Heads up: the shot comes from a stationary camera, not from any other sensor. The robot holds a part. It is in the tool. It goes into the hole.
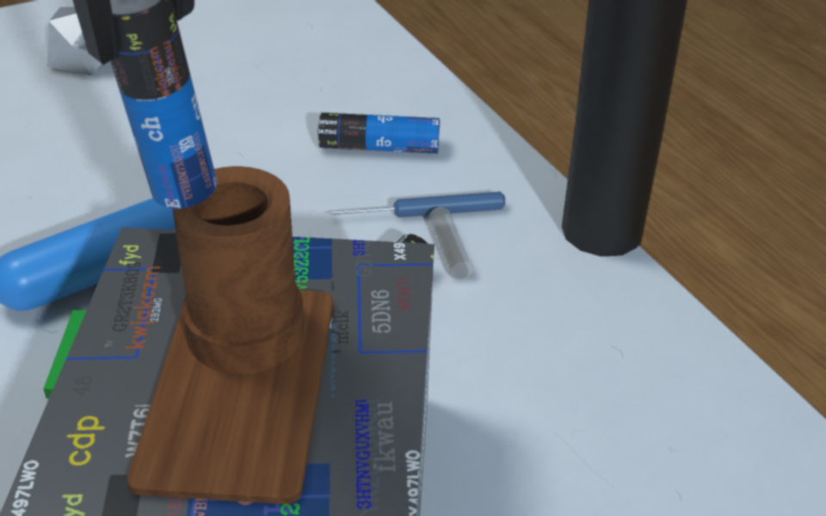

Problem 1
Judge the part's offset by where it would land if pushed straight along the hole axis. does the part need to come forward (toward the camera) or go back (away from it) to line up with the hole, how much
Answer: forward, 6 mm
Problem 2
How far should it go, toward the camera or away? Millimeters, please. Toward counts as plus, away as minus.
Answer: +6 mm
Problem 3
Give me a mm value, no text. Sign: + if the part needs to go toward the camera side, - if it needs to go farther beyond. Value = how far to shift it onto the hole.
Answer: 6
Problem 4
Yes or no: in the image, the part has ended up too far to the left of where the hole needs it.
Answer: Yes
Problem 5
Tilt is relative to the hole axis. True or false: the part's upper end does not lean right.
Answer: true
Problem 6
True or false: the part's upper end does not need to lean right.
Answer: false
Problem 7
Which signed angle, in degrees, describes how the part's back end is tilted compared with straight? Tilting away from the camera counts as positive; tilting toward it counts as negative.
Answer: -4°
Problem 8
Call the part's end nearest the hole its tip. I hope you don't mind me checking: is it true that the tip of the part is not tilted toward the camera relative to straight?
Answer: Yes
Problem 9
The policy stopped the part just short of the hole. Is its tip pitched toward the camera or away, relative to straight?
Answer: Its tip is pitched away from the camera.
